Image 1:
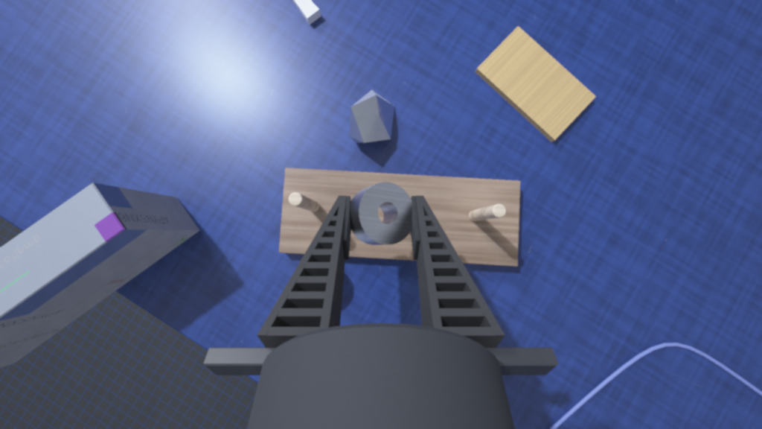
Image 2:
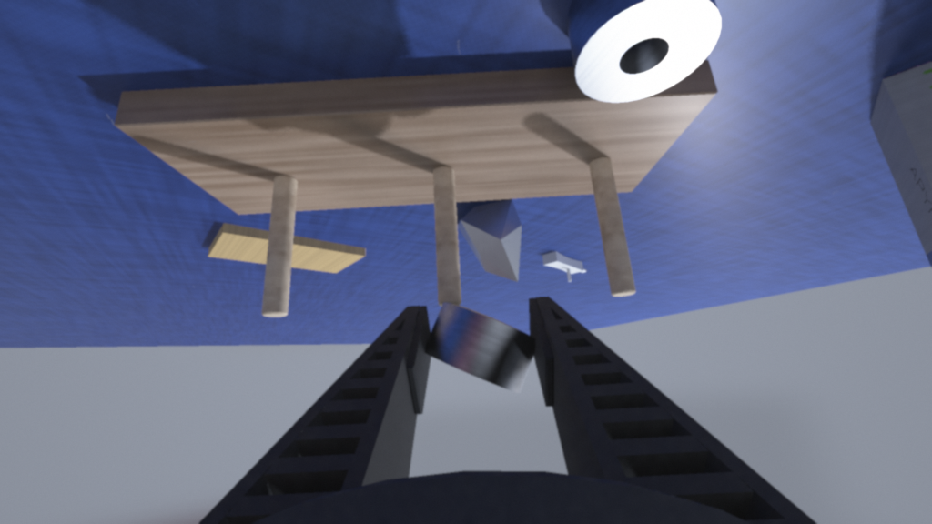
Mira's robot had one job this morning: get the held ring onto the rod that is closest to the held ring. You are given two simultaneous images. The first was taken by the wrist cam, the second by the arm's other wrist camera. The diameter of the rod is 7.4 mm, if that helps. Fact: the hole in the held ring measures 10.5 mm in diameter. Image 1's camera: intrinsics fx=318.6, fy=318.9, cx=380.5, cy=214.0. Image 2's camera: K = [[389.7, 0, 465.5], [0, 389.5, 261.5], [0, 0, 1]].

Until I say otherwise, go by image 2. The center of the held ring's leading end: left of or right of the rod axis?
right
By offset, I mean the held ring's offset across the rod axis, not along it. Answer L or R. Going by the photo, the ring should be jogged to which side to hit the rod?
L
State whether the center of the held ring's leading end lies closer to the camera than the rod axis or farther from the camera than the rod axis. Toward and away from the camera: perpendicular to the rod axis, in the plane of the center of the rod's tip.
closer
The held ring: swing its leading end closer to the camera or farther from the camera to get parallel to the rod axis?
farther
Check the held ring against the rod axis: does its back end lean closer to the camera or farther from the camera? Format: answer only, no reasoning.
farther
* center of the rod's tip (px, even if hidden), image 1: (397, 204)
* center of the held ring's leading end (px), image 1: (374, 216)
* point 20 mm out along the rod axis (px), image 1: (399, 201)
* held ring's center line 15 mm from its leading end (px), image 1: (388, 213)
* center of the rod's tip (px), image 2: (449, 304)
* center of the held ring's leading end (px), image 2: (490, 322)
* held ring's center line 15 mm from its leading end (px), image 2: (470, 371)
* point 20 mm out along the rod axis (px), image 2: (453, 370)
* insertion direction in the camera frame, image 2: [-0.06, -0.96, 0.29]
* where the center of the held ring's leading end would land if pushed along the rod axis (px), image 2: (488, 298)
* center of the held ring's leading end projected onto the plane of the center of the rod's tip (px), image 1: (374, 216)
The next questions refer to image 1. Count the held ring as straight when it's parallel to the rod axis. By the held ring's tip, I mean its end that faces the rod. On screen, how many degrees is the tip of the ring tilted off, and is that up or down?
2°, down
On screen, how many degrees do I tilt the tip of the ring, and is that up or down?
2°, up
